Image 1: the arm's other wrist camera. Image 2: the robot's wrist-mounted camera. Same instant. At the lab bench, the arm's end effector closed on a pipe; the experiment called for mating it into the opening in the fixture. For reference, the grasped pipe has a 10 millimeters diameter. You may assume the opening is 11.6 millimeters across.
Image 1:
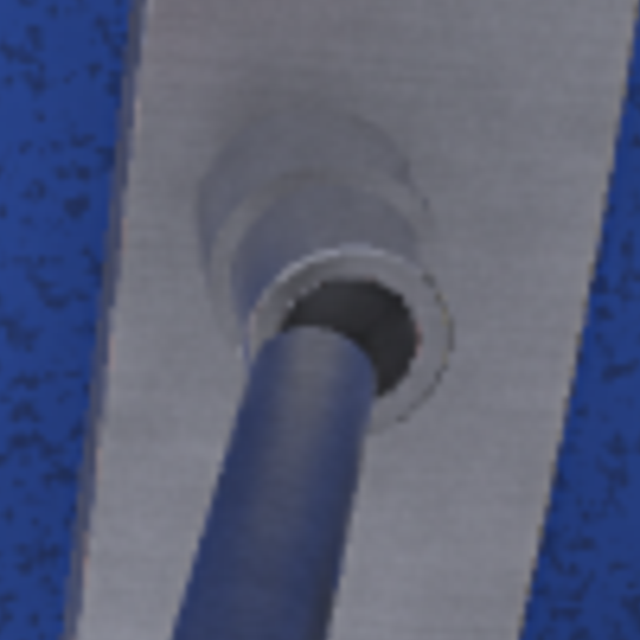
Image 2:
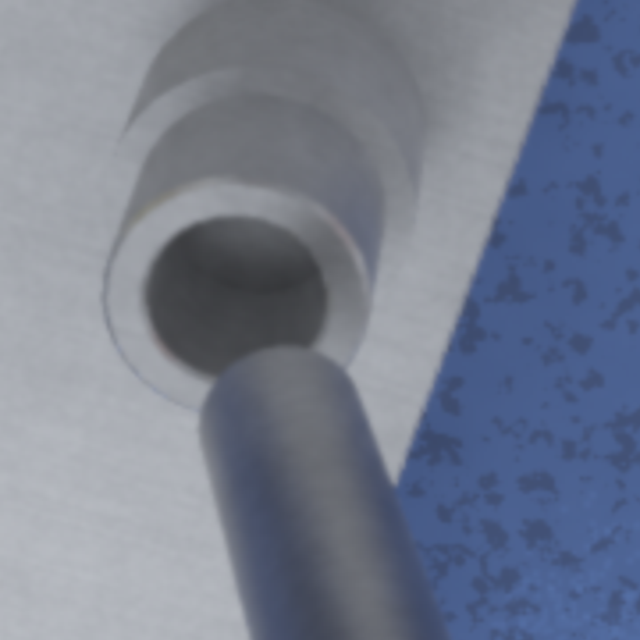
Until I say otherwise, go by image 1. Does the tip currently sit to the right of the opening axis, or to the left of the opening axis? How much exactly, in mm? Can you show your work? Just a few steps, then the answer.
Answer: Tip at x=311, y=384, opening at x=348, y=345
Gap along the axis ≈ 10.7 mm
Pushed straight in, it lands at x=296, y=326
Its miss has a component of 45.1 px to the left
Scale that way ≈ 12.29 px/mm
Offset = 45.1 / 12.29 = 3.7 mm
Answer: left, 3.7 mm

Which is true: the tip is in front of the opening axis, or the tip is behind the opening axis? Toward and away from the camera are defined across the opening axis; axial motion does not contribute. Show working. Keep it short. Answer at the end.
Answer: Image 1: tip at x=311, y=384, opening at x=348, y=345
Image 2: tip at x=280, y=421, opening at x=236, y=301
Let g be the gap along the axis, d the offset away from image 1's camera, and s the offset to the right in image 1
s ≈ -3.7 mm
In image 1 it looks 1.9 mm out along the axis: 0.44 g + 0.9 d + 0.02 s = 1.9
In image 2 it looks 6.4 mm out along the axis: 0.45 g - 0.85 d + 0.28 s = 6.4
Solving: g = 10.7 mm, d = -3.1 mm
Answer: in front

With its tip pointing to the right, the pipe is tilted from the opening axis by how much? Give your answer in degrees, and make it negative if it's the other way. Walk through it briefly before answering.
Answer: Tip at x=311, y=384
30 mm back along its center line: x=257, y=608
If it were straight, that would be at x=363, y=582
The difference has a component of 109.2 px to the left
At about 15.19 px/mm, that's 109.2 / 15.19 = 7.2 mm
Its tail end leans asin(7.2 / 30) = 14° that way, so its tip points to the right
Answer: 14

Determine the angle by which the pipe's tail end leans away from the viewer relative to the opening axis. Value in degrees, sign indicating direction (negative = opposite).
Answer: 1
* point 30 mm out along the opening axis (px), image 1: x=403, y=525
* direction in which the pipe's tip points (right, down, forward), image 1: [0.28, -0.40, 0.87]
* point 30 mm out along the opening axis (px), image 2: x=172, y=545
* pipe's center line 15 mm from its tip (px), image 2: x=317, y=539
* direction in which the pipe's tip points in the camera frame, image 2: [-0.30, -0.28, 0.91]
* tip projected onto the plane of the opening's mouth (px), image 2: x=297, y=341

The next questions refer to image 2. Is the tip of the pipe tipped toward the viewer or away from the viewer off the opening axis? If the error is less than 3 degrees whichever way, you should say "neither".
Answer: away

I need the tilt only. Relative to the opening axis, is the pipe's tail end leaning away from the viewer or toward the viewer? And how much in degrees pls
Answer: toward, 5 degrees

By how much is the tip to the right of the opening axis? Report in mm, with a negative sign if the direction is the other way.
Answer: 4.4
